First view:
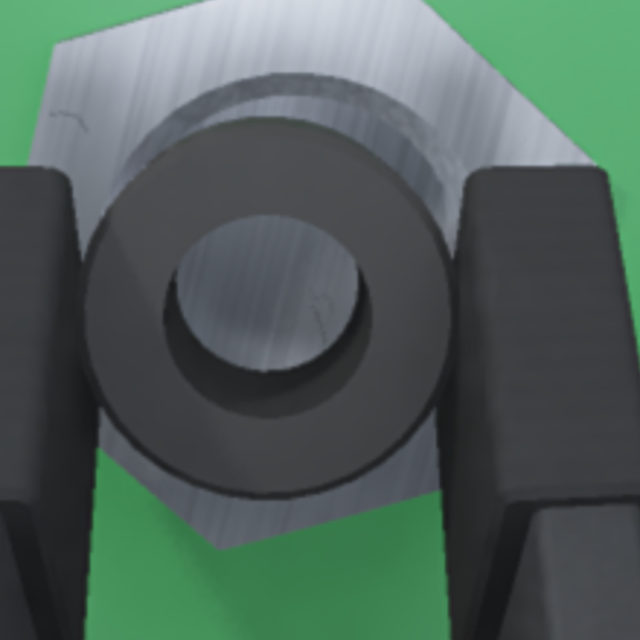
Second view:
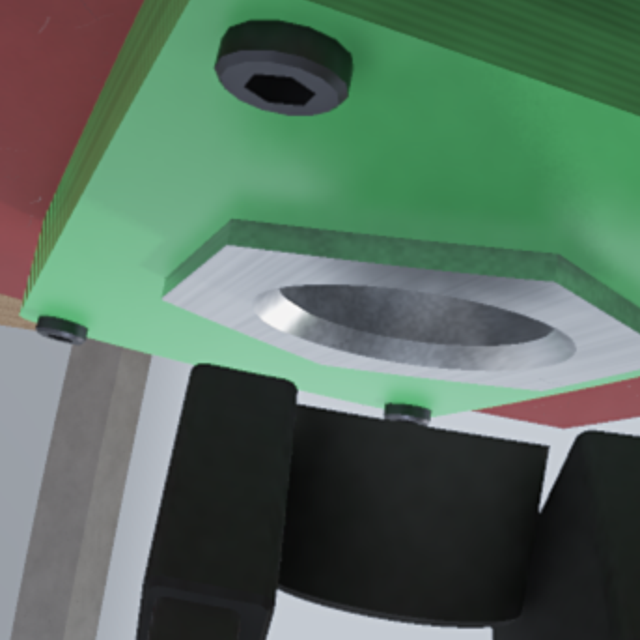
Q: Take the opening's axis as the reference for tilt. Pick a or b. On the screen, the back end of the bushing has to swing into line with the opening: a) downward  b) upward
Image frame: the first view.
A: a
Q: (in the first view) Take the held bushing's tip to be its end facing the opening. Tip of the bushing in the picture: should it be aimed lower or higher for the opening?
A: higher
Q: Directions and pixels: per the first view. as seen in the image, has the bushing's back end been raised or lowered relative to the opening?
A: it's been raised.
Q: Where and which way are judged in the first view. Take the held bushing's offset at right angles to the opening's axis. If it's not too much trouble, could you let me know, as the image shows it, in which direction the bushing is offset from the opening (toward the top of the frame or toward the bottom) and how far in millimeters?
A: Toward the top of the frame, 0.9 mm
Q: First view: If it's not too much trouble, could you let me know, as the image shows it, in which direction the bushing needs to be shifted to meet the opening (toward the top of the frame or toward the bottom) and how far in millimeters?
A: Toward the bottom of the frame, 0.9 mm
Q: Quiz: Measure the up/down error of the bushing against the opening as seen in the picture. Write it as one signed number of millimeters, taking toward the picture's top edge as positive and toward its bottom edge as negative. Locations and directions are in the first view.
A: +0.9 mm
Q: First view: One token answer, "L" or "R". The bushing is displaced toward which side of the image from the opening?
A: L
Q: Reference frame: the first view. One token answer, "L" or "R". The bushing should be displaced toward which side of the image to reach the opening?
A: R
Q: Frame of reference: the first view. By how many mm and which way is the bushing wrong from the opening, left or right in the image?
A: 1.9 mm left
